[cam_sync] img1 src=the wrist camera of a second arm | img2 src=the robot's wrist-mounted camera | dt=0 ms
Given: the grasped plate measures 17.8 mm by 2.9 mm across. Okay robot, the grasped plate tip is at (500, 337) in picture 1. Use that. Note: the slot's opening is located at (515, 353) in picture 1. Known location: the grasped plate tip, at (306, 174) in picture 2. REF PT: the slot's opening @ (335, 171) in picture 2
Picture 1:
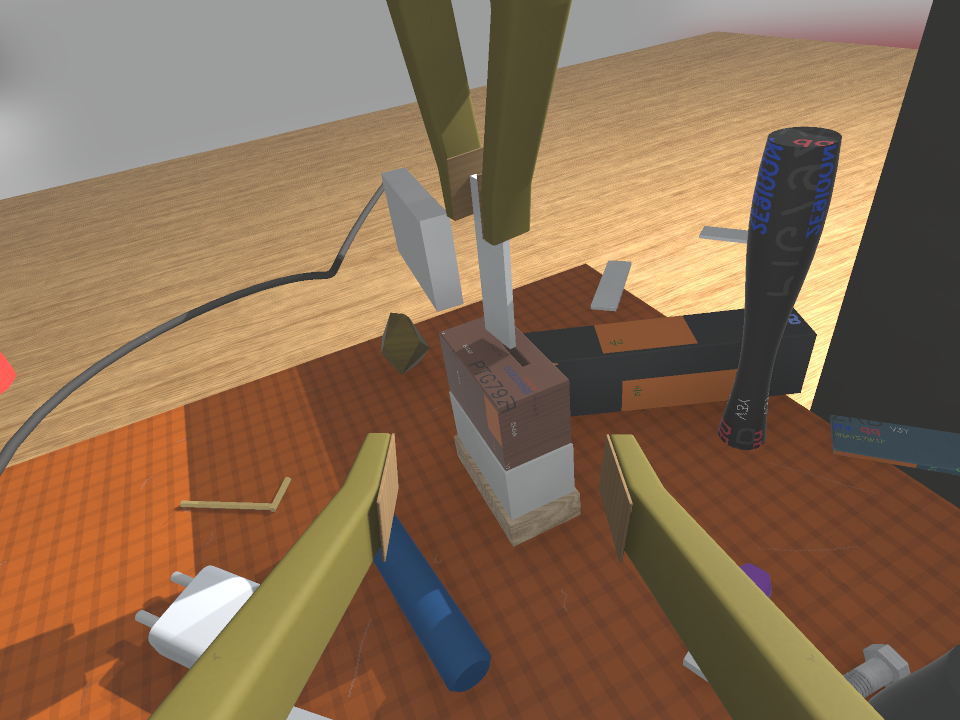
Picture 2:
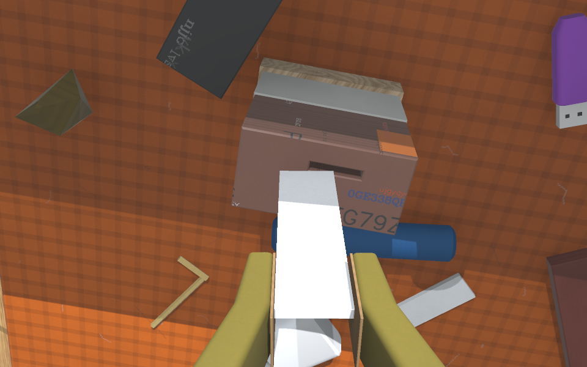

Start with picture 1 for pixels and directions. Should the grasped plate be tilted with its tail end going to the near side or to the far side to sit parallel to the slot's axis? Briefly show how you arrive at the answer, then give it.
If it were straight, the grasped plate would be seen about 55° from end-on
It's seen about 52° from end-on
Its tail end leans 55 - 52 = 3° to the near side, so its tip points to the far side
=> Far side

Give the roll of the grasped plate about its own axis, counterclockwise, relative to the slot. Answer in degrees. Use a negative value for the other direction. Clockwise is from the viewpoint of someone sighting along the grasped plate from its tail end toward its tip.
9

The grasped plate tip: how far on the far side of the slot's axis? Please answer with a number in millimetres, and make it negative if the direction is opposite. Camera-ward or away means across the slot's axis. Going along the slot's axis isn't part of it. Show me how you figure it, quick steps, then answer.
Picture 1: tip at (500, 337), slot at (515, 353)
Picture 2: tip at (306, 174), slot at (335, 171)
Let g be the gap along the axis, d the offset away from picture 1's camera, and s the offset to the right in picture 1
s ≈ -5.4 mm
In picture 1 it looks 7.0 mm out along the axis: 0.81 g + 0.59 d + 0.01 s = 7.0
In picture 2 it looks 1.0 mm out along the axis: 0.44 g - 0.52 d - 0.73 s = 1.0
Solving: g = 2.8 mm, d = 8.1 mm
=> 8.1
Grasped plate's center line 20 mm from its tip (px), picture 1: (497, 298)
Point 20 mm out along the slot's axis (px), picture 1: (511, 312)
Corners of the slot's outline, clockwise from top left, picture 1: (501, 343), (508, 341), (529, 363), (522, 366)
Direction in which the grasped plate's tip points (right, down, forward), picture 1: [0.09, 0.76, 0.65]
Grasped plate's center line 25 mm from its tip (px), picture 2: (308, 213)
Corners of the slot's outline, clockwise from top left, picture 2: (310, 162), (363, 171), (361, 180), (308, 170)
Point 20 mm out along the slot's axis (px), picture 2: (336, 200)
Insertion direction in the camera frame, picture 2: [0.07, -0.46, 0.88]
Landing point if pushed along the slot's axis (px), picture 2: (306, 170)
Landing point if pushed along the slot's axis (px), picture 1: (501, 343)

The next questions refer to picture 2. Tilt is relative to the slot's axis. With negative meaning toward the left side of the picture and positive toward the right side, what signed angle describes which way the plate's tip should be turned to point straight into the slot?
+4°
